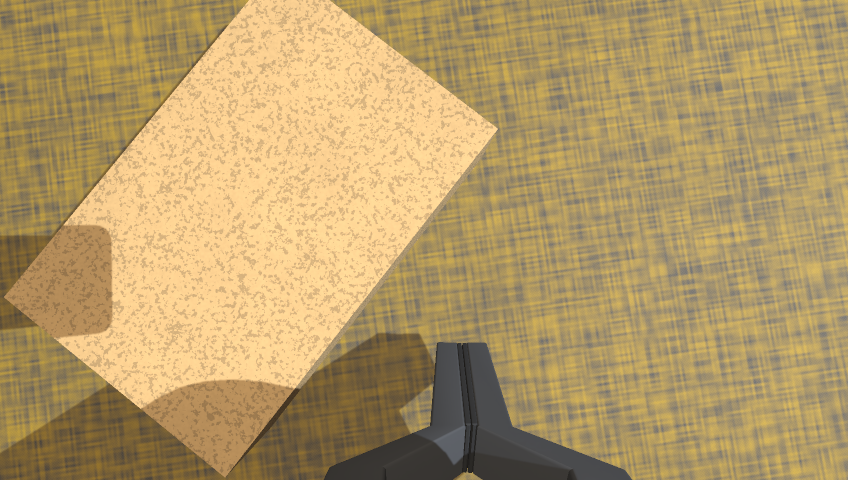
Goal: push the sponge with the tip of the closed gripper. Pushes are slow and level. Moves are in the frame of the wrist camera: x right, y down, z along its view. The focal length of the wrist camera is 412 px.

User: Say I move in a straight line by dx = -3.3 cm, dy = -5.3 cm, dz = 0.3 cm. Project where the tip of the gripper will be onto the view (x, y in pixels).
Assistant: (338, 167)

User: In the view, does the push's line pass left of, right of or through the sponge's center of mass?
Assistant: Right of it

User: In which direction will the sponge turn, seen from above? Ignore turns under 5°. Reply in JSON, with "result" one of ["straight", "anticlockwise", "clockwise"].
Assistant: {"result": "anticlockwise"}
